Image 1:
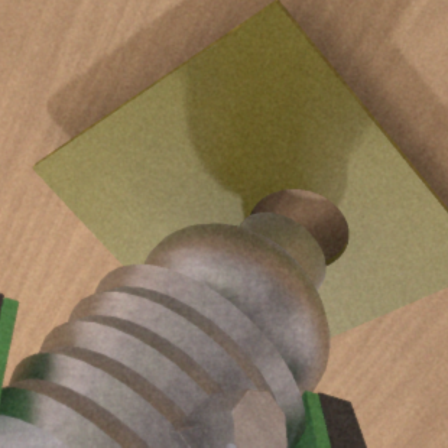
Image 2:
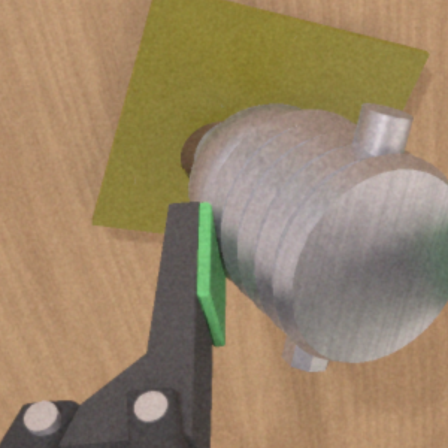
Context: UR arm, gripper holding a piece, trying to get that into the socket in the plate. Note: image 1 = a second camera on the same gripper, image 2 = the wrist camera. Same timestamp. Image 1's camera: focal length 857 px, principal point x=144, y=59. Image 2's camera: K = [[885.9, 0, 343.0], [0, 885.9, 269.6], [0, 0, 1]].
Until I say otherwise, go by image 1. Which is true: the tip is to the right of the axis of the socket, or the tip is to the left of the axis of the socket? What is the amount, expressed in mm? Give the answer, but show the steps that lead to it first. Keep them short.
Tip at x=282, y=251, socket at x=298, y=230
Gap along the axis ≈ 4.0 mm
Pushed straight in, it lands at x=285, y=236
Its miss has a component of 11.7 px left
Scale that way ≈ 6.1 px/mm
Offset = 11.7 / 6.1 = 1.9 mm
Final answer: 1.9 mm left
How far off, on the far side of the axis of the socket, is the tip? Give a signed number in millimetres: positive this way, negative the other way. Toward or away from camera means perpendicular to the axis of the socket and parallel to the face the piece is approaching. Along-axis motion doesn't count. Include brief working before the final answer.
Image 1: tip at x=282, y=251, socket at x=298, y=230
Image 2: tip at x=229, y=157, socket at x=221, y=155
Let g be the gap along the axis, d the offset away from image 1's camera, and s the offset to the right in image 1
s ≈ -1.9 mm
In image 1 it looks 3.7 mm out along the axis: 0.61 g + 0.79 d + 0.01 s = 3.7
In image 2 it looks 0.8 mm out along the axis: 0.6 g - 0.78 d + 0.2 s = 0.8
Solving: g = 4.0 mm, d = 1.6 mm
Final answer: 1.6
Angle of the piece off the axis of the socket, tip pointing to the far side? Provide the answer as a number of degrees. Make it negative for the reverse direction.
-6
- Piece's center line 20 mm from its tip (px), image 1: x=220, y=331
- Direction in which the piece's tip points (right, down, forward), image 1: [0.57, -0.44, 0.69]
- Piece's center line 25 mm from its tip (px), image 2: x=289, y=201
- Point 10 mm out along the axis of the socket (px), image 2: x=230, y=184
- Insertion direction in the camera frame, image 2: [-0.27, -0.67, 0.69]
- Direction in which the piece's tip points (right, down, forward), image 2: [-0.53, -0.41, 0.74]
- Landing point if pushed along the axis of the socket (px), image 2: x=225, y=146
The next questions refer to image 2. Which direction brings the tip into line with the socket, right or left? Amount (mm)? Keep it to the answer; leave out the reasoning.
1.5 mm left
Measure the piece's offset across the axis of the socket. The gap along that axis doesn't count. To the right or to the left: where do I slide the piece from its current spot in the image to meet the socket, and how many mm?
To the left, 1.5 mm
